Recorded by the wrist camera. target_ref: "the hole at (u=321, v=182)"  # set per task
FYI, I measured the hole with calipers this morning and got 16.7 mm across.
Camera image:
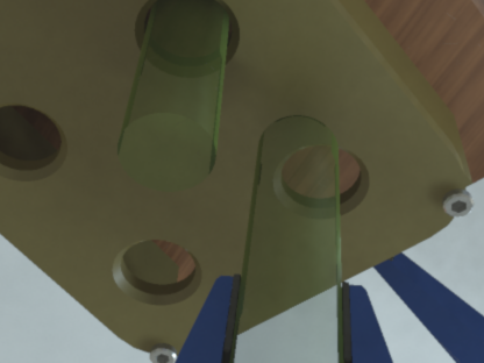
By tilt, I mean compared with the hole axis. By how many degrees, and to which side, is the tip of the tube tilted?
2° to the right
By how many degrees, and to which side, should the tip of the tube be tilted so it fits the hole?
2° to the left
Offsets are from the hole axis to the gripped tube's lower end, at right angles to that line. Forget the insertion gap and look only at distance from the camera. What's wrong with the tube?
Too close to the camera.
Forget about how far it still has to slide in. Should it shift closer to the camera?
No
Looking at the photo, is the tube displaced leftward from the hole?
Yes
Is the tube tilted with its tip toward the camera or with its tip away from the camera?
It's tilted 7° with its tip away from the camera.
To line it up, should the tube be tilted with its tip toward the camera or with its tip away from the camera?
Tilt it 7° with its tip toward the camera.
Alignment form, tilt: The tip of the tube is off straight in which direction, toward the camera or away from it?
The tip is off straight by 7° away from the camera.
